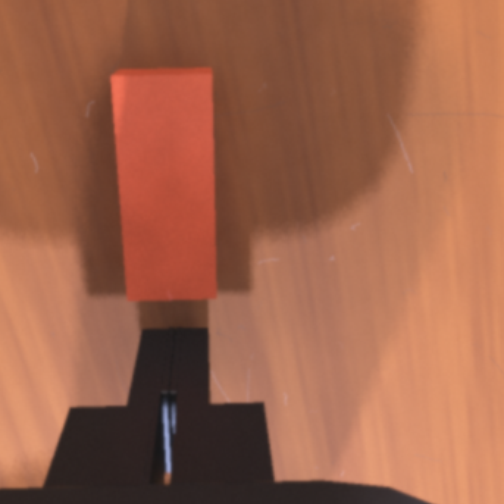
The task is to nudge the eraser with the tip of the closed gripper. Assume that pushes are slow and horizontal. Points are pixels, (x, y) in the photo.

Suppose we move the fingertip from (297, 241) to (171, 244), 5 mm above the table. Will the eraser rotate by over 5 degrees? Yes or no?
Yes
